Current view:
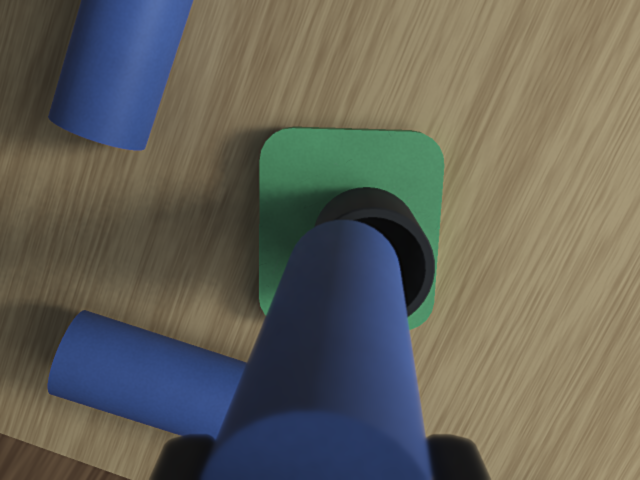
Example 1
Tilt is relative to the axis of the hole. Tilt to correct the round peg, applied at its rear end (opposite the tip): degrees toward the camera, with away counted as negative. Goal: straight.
2°
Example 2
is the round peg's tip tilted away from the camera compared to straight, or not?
no
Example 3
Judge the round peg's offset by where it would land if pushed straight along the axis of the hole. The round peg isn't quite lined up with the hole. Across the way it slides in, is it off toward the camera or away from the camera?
toward
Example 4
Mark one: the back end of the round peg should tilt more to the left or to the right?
right
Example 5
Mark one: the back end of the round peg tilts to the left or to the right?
left
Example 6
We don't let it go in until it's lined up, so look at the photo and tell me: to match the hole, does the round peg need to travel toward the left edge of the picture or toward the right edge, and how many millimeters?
Toward the right edge, 6.7 mm
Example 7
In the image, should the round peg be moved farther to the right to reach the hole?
Yes
